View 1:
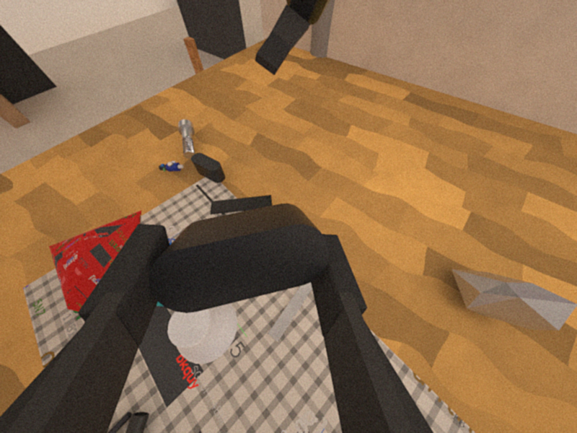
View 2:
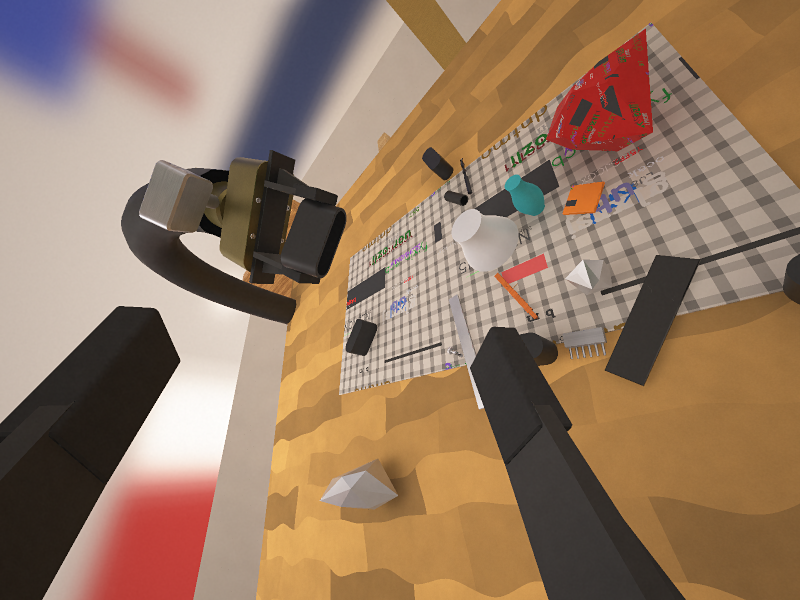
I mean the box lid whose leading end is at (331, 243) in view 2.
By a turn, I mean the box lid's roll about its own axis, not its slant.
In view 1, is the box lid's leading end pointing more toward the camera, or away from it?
away

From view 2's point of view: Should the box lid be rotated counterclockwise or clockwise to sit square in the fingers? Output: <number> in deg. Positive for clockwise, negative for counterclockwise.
-16.5

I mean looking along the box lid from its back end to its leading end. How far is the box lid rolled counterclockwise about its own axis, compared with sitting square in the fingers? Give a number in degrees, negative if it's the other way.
16.5

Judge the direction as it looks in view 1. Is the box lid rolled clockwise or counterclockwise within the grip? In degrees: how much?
counterclockwise, 16.5°
